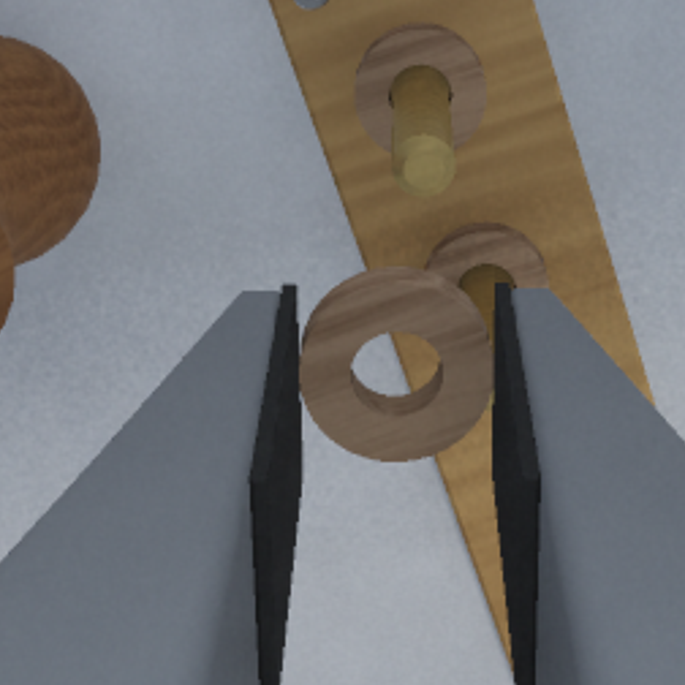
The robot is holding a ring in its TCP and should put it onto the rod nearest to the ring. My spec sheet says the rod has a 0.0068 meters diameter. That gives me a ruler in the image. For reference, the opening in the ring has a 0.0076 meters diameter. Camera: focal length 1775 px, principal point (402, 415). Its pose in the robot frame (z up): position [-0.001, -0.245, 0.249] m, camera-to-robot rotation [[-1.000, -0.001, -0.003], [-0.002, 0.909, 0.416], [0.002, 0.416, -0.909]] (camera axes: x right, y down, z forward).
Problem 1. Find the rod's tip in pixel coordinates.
(423, 169)

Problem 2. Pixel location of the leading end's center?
(395, 354)

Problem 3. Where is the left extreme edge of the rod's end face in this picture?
(403, 170)

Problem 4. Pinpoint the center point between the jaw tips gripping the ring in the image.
(396, 380)

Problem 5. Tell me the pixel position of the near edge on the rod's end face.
(423, 149)

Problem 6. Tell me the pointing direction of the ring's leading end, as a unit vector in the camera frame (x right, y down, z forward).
[-0.04, -0.43, 0.90]

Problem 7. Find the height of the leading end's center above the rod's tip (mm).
42.4

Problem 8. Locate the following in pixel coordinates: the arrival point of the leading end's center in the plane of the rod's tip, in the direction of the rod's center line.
(395, 199)

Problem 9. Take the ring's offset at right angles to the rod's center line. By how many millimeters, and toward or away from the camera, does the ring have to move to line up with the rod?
3.2 mm toward the camera.

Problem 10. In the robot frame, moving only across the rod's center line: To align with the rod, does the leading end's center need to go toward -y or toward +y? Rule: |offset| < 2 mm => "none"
-y

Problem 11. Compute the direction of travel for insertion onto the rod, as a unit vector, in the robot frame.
[0.00, 0.00, -1.00]

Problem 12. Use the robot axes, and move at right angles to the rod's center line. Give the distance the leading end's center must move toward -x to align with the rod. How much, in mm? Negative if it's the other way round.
2.9
